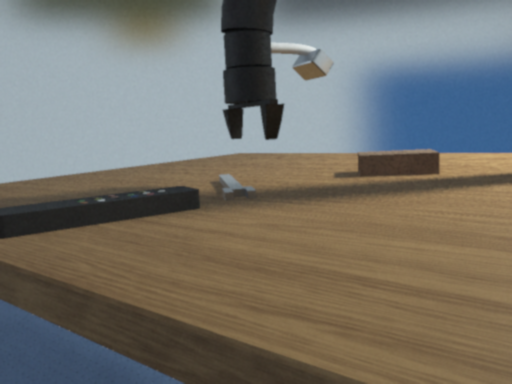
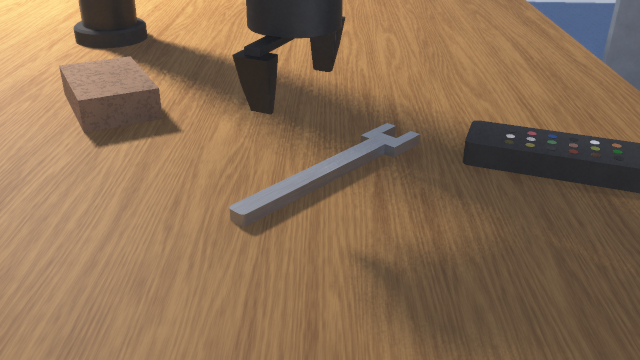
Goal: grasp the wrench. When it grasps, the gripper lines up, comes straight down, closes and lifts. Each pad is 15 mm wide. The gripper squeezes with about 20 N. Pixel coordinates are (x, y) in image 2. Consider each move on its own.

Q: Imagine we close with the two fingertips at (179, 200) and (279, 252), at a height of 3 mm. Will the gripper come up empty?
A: Yes.

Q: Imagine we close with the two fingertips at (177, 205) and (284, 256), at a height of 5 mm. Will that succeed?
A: No.

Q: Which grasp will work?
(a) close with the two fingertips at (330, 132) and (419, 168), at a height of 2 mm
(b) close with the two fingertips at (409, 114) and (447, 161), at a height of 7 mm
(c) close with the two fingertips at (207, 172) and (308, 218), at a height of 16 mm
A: (a)

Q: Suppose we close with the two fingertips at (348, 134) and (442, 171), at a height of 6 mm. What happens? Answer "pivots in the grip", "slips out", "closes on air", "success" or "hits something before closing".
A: success

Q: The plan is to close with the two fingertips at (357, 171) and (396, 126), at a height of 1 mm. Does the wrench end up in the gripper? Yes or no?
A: No

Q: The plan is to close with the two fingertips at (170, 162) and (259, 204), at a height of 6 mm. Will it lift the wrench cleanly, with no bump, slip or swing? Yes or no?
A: No
